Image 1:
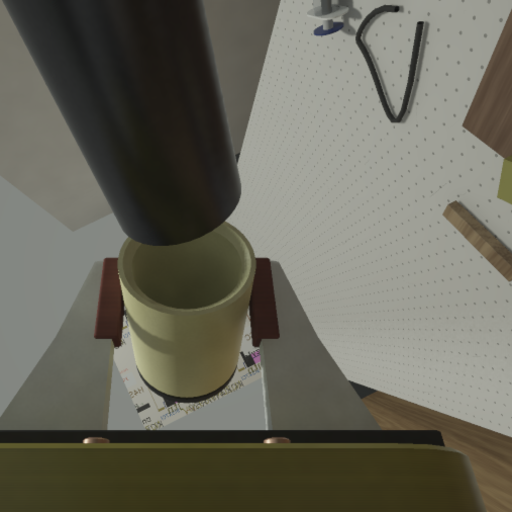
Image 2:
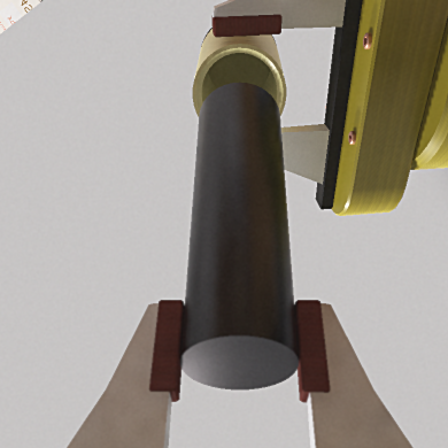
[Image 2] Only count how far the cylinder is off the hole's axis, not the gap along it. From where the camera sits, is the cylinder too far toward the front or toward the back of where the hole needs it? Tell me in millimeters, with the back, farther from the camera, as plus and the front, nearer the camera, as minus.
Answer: +1.9 mm
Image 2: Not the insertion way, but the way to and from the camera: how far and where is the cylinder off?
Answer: 1.9 mm too far from the camera
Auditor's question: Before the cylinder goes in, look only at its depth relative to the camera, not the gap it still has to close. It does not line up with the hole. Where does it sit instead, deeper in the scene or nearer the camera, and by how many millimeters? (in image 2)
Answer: Deeper in the scene, 1.9 mm
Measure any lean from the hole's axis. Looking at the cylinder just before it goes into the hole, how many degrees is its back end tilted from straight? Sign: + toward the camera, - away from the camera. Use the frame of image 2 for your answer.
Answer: -14.9°
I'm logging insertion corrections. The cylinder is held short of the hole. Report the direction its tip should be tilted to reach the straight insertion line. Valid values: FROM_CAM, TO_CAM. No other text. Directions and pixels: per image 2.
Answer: FROM_CAM
